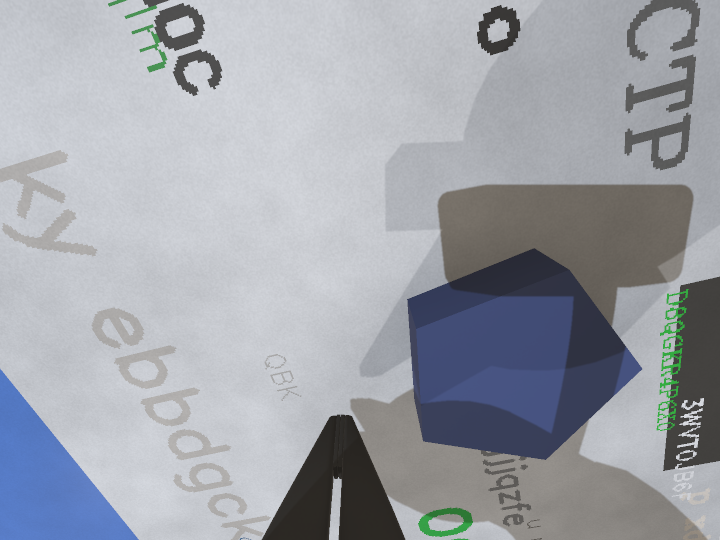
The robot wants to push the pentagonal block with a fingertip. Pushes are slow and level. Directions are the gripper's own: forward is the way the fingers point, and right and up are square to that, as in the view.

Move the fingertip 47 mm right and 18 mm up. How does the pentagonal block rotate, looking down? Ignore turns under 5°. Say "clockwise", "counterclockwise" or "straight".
straight
